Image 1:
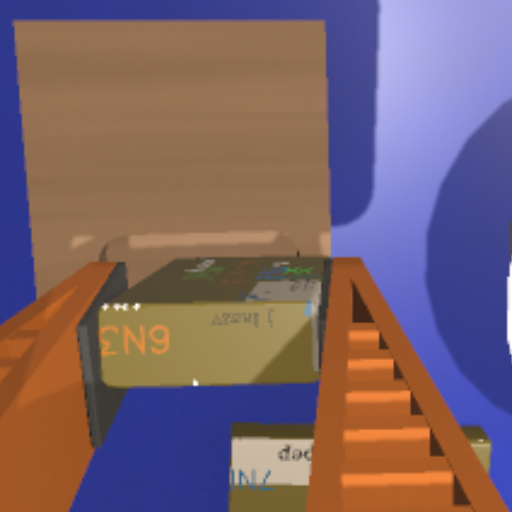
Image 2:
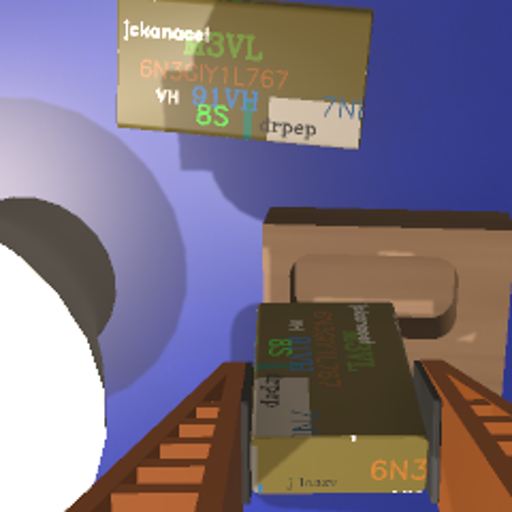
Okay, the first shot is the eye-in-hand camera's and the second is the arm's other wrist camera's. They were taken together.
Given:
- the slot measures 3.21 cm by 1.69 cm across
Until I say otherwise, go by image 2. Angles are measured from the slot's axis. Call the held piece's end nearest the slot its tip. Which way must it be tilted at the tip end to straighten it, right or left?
right

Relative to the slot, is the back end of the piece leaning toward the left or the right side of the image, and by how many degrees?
Toward the right side, 7 degrees

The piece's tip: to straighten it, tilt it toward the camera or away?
Away, by 3°.

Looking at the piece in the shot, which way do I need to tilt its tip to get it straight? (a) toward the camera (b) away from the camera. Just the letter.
b

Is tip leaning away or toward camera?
toward

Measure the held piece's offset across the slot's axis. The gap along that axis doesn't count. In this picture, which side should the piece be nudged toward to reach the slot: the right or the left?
It should be nudged toward the right.

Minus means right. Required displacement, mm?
-8.1 mm

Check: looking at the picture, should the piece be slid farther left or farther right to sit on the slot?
Farther right

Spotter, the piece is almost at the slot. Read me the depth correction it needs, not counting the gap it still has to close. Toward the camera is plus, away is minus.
+2.3 mm

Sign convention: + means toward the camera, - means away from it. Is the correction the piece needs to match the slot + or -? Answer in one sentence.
The correction is +.

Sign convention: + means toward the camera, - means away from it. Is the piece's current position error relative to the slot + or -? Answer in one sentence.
The error is -.
